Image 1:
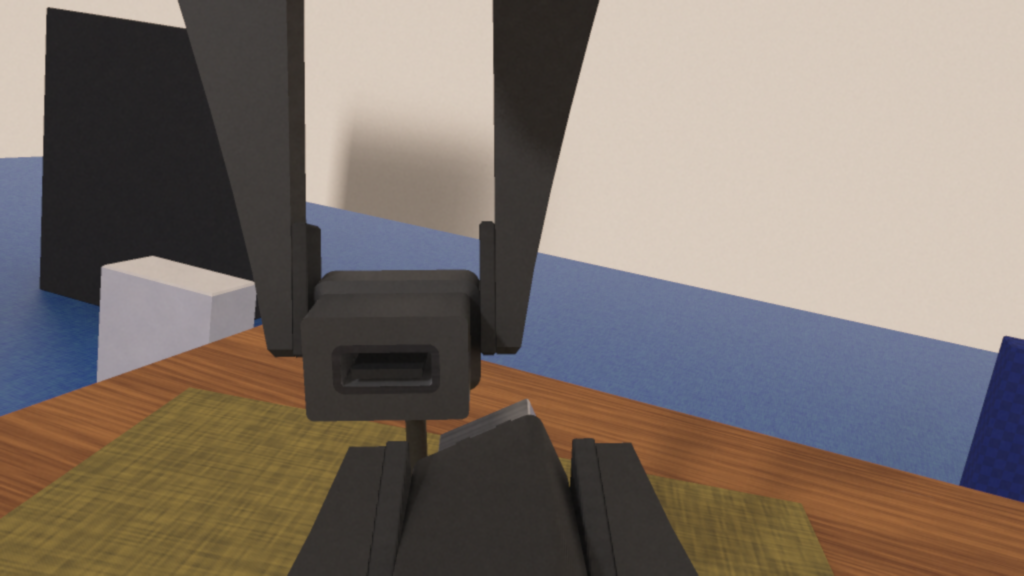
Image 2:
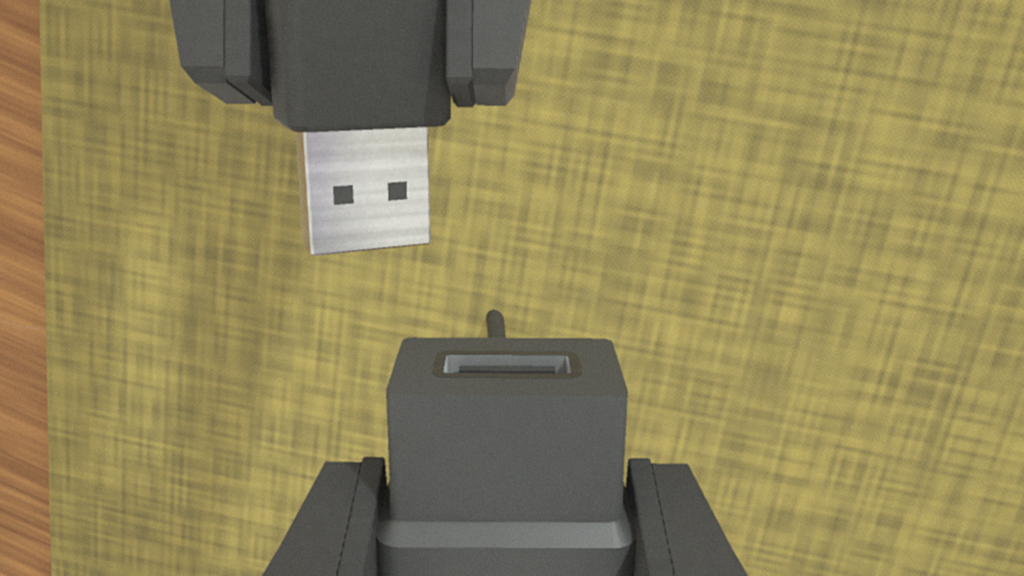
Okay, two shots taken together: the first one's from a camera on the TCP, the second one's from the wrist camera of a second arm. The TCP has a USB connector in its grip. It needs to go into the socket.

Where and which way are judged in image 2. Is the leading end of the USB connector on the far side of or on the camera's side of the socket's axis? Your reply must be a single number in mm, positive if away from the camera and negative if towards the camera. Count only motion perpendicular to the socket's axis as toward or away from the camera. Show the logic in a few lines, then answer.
Image 2: leading end at (367, 245), socket at (507, 364)
Image 1: leading end at (490, 431), socket at (386, 369)
Let g be the gap along the axis, d the offset away from image 2's camera, and s the offset to the right in image 2
s ≈ -13.6 mm
In image 2 it looks 11.8 mm out along the axis: 0.92 g + 0.38 d + 0.03 s = 11.8
In image 1 it looks 3.2 mm out along the axis: 0.34 g + 0.85 d + 0.4 s = 3.2
Solving: g = 10.9 mm, d = 5.8 mm
Final answer: 5.8

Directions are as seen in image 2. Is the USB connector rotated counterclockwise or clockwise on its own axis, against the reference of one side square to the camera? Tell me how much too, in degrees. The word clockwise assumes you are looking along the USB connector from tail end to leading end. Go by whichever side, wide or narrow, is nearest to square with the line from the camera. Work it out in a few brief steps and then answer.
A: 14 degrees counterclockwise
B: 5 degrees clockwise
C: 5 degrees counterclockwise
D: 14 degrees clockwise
Across its leading end, its midline runs from (306, 251) to (424, 239)
Square to the camera, that would run from (305, 247) to (427, 243)
So it's rolled about 14° counterclockwise
Final answer: A

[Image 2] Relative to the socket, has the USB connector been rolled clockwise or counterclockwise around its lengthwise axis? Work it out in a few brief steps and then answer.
Across its leading end, its midline runs from (306, 251) to (424, 239)
Matched to the socket, that would run from (307, 244) to (427, 245)
So it's rolled about 23° counterclockwise
Final answer: counterclockwise

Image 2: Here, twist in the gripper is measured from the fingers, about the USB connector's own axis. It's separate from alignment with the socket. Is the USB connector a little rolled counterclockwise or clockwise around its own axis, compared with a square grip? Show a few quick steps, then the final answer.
Across its leading end, its midline runs from (306, 251) to (424, 239)
Square in the fingers, that would run from (307, 244) to (427, 245)
So it's rolled about 23° counterclockwise
Final answer: counterclockwise
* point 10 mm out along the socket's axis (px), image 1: (377, 395)
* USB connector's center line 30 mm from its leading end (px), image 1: (491, 561)
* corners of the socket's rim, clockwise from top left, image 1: (339, 353), (431, 352), (432, 385), (341, 386)
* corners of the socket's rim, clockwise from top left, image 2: (446, 354), (567, 355), (570, 374), (443, 373)
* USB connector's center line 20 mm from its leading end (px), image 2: (358, 36)
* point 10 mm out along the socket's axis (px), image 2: (507, 266)
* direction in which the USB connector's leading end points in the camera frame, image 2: [-0.01, 0.95, 0.30]
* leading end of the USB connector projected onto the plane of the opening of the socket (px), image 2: (371, 346)
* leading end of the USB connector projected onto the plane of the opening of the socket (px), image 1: (490, 399)

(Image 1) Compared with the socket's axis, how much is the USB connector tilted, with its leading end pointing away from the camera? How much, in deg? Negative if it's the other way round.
0
